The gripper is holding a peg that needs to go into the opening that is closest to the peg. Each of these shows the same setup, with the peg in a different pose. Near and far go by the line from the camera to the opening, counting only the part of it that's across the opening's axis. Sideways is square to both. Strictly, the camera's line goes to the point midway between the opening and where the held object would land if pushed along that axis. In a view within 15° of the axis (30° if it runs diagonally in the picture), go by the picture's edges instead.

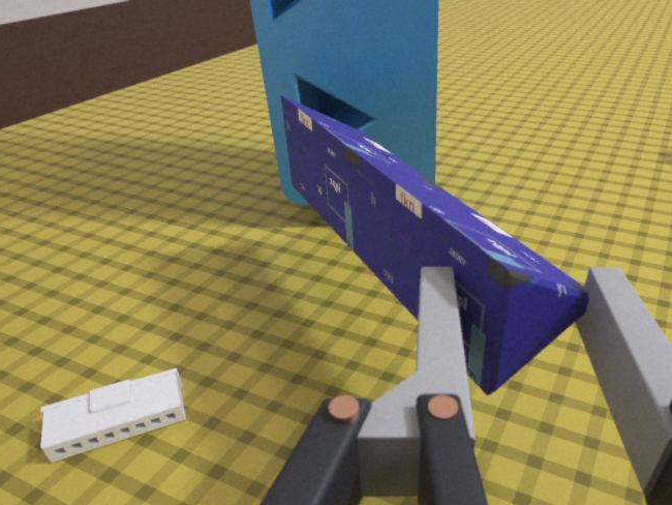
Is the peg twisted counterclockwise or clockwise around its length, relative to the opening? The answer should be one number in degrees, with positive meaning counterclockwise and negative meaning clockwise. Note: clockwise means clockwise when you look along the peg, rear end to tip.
-1

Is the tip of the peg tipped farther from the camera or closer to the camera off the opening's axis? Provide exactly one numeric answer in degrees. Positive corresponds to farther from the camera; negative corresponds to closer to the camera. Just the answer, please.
13
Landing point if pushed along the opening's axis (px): (318, 115)

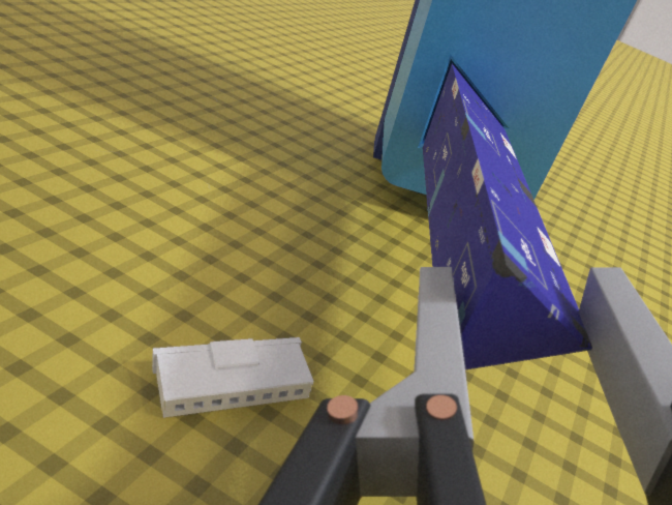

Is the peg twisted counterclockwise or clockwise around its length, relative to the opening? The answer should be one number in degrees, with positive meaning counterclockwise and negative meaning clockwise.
0

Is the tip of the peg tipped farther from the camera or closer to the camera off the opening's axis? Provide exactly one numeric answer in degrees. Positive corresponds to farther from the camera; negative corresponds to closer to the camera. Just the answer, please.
0
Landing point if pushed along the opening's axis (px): (458, 111)

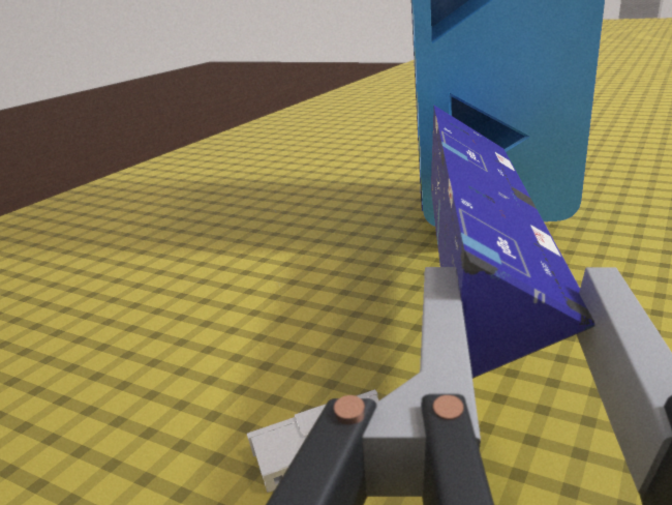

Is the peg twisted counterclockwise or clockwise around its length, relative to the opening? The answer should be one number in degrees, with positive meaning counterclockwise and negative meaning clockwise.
-4

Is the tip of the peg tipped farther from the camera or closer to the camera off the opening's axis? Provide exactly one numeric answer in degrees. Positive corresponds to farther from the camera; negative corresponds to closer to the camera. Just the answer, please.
0
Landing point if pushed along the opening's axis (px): (455, 146)

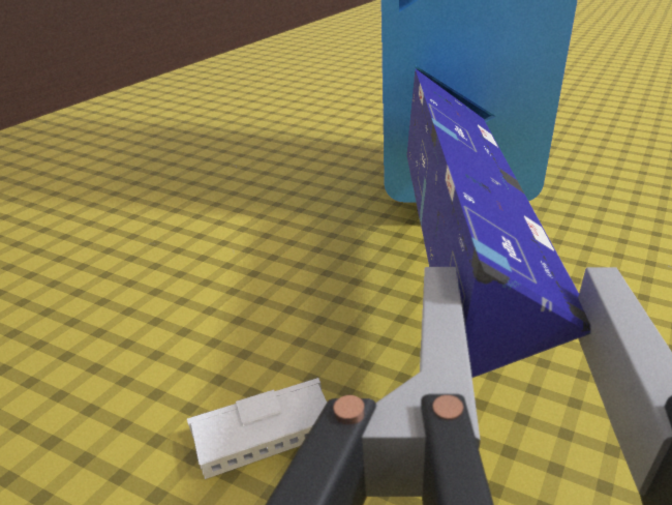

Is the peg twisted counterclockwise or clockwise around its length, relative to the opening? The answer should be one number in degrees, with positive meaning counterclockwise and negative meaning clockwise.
-5
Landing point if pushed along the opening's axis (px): (434, 113)

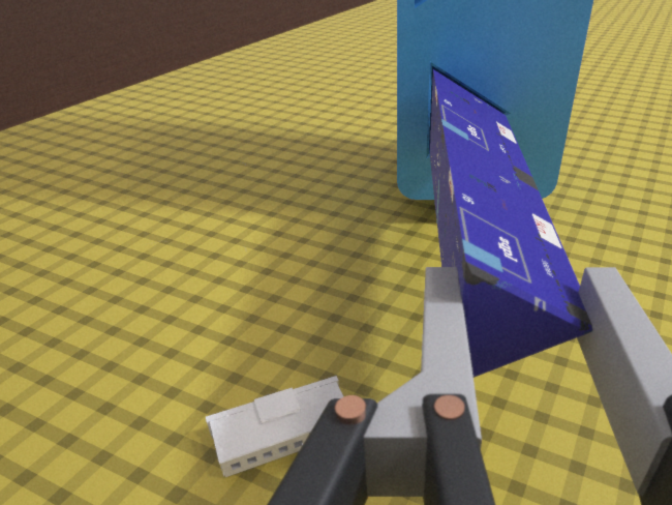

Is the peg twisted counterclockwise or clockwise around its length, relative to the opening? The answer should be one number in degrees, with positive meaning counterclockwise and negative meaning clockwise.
0

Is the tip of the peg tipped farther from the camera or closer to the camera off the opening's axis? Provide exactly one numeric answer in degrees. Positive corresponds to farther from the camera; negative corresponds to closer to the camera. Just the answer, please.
0
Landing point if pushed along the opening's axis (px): (455, 113)
